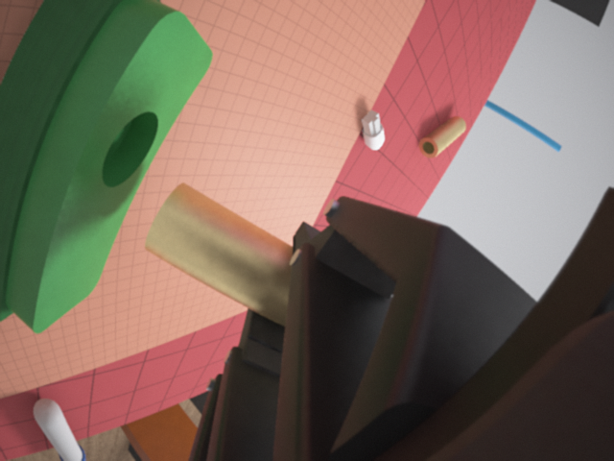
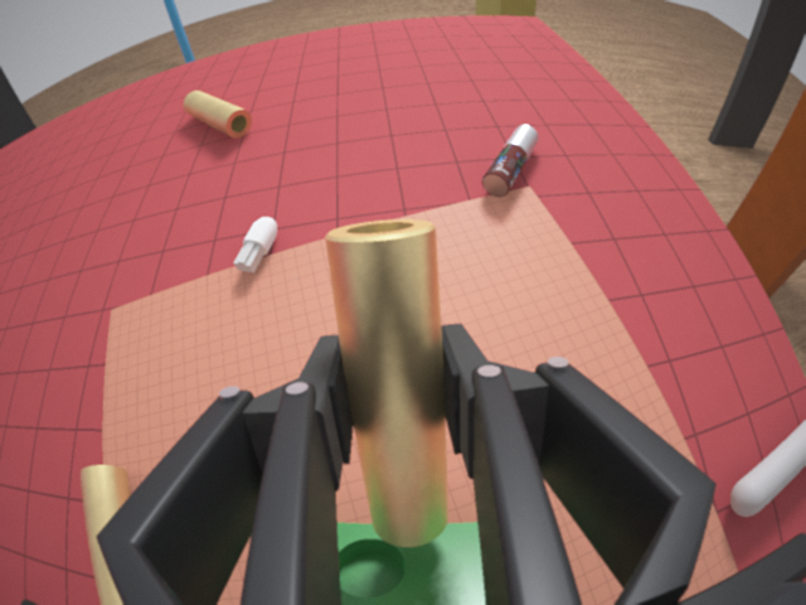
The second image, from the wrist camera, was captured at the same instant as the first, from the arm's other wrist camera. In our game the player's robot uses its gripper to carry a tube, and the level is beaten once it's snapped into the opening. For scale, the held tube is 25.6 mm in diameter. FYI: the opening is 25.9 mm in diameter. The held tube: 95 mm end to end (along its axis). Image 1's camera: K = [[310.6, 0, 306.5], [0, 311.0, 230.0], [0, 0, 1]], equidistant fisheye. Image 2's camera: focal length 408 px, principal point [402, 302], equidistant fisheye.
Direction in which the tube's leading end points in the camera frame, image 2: [0.08, 0.94, 0.33]
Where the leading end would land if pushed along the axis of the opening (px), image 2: [411, 545]
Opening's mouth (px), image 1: [131, 150]
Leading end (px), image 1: [165, 216]
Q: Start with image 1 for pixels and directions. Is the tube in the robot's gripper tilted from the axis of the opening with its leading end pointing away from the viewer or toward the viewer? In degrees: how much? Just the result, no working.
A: 2° toward
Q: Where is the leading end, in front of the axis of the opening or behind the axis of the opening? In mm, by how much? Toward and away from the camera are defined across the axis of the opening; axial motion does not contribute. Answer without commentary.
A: 14 mm behind
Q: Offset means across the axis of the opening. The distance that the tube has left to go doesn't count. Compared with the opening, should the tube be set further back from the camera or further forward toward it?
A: Further forward
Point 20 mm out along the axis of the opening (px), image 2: [361, 536]
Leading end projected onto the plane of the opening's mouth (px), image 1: [126, 189]
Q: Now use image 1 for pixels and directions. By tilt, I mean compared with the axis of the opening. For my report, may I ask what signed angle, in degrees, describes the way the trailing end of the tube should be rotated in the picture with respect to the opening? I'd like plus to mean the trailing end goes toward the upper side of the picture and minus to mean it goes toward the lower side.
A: -3°
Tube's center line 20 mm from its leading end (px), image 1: [216, 246]
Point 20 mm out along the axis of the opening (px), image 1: [182, 184]
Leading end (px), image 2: [410, 517]
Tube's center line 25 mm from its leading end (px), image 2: [404, 464]
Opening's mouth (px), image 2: [368, 566]
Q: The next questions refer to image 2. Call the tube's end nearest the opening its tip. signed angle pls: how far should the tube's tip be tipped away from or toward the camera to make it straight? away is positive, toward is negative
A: +3°
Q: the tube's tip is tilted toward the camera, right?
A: yes
